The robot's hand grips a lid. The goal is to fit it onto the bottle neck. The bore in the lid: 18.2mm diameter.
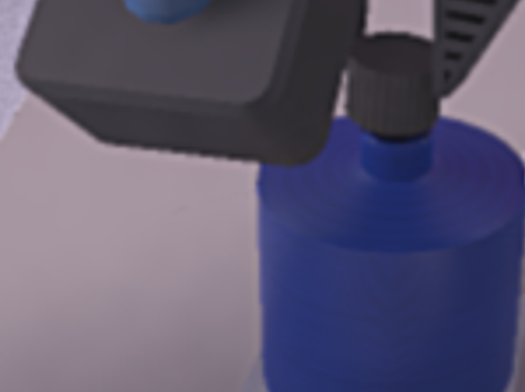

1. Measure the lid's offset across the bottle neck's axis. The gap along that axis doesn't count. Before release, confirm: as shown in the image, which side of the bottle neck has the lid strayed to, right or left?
Left
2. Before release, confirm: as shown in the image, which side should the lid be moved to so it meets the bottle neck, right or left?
Right
